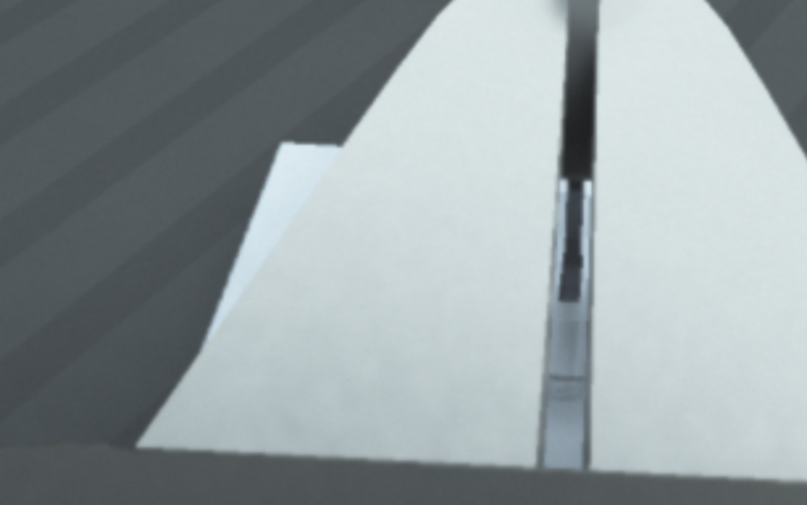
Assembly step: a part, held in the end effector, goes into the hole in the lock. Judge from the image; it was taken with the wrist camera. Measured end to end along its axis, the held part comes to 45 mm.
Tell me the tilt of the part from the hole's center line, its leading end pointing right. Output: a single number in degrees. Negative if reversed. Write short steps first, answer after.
Leading end at (570, 295)
30 mm back along its center line: (581, 64)
If it were straight, that would be at (576, 75)
The difference has a component of 4.7 px right
At about 10.08 px/mm, that's 4.7 / 10.08 = 0.5 mm
Its rear end leans asin(0.5 / 30) = 1° that way, so its leading end points left
=> -1

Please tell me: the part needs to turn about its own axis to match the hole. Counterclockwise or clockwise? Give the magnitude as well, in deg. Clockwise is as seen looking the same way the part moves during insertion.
2° clockwise

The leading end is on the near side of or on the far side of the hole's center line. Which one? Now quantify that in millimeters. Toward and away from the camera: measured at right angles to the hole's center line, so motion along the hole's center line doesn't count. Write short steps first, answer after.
Leading end at (570, 295), hole at (571, 277)
Gap along the axis ≈ 0.2 mm
Pushed straight in, it lands at (570, 297)
Its miss has a component of 20.1 px to the near side
Scale that way ≈ 6.73 px/mm
Offset = 20.1 / 6.73 = 3.0 mm
=> 3.0 mm to the near side

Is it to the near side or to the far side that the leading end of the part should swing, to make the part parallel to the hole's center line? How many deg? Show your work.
If it were straight, the part would be seen about 44° from end-on
It's seen about 48° from end-on
Its rear end leans 48 - 44 = 4° to the far side, so its leading end points to the near side
=> 4° to the far side
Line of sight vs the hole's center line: 45°
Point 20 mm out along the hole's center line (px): (574, 136)
